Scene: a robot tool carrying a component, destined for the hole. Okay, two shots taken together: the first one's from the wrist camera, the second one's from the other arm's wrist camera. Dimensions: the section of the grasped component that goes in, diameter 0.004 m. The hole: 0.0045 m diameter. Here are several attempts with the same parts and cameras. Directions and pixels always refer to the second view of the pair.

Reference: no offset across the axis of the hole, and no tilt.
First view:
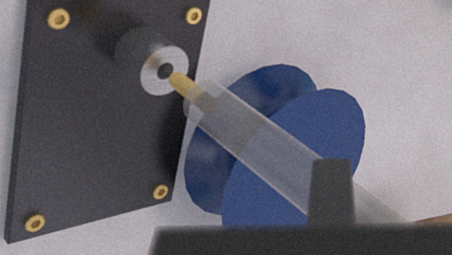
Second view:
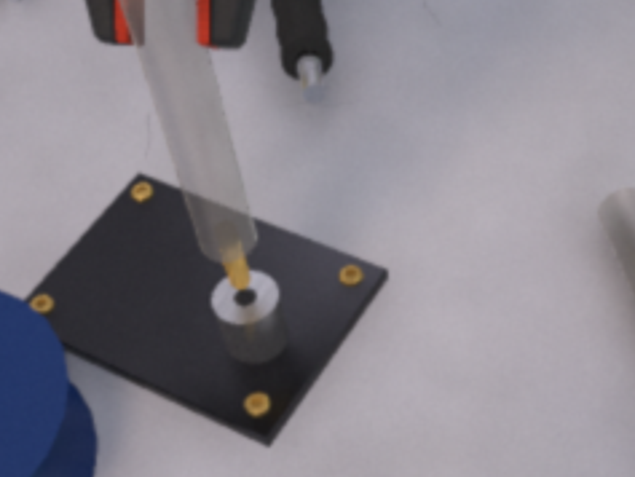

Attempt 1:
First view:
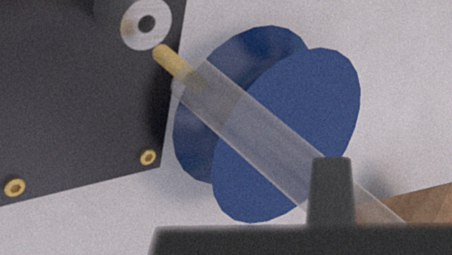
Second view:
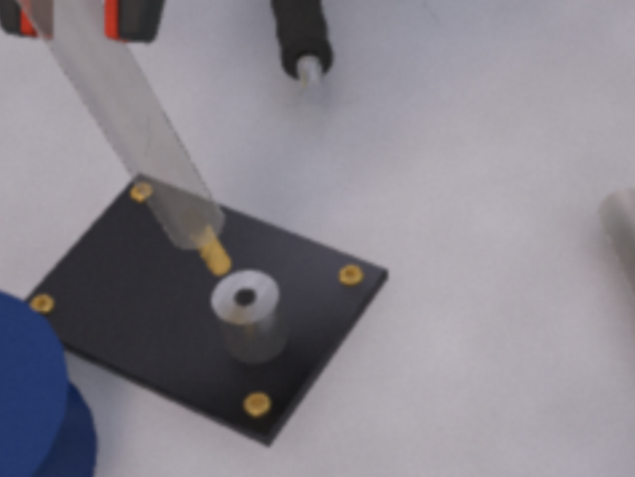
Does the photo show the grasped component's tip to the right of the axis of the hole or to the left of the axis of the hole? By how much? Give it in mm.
2.6 mm left

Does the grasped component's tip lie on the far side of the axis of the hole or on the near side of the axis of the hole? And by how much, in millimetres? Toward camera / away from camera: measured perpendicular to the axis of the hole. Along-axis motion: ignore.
2.9 mm to the far side
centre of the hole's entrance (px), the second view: [245, 296]
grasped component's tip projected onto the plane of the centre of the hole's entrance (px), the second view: [228, 289]

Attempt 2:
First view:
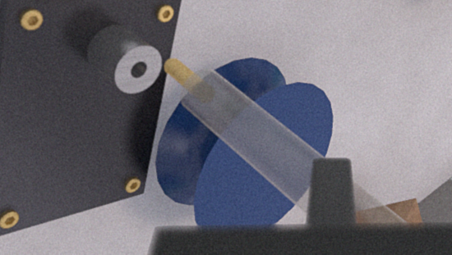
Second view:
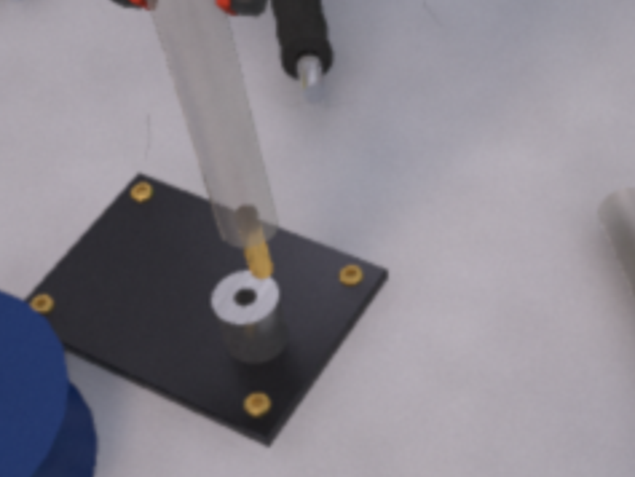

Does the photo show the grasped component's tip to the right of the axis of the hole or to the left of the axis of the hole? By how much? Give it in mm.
4.2 mm right

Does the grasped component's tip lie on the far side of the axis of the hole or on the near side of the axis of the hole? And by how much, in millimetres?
4.8 mm to the near side
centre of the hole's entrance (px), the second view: [245, 296]
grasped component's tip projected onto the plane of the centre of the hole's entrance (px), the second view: [272, 310]

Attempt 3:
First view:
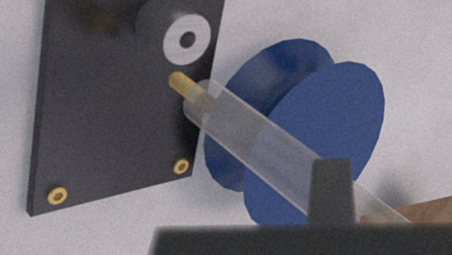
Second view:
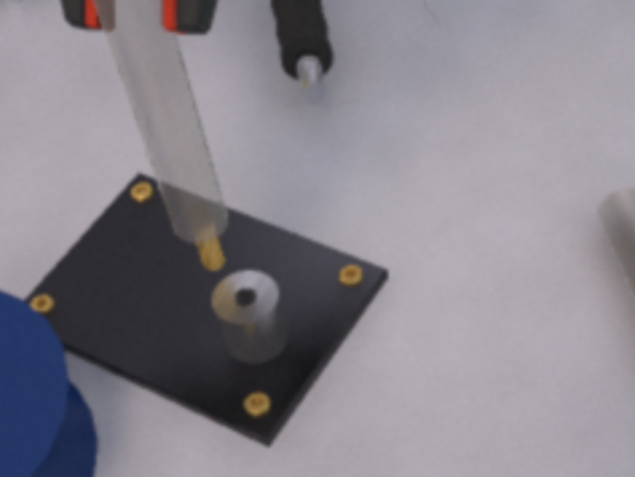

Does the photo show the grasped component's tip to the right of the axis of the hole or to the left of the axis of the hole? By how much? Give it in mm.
3.8 mm left

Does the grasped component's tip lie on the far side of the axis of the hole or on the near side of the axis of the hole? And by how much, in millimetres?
8.5 mm to the far side
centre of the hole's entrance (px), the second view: [245, 296]
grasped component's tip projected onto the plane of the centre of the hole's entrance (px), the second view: [216, 270]
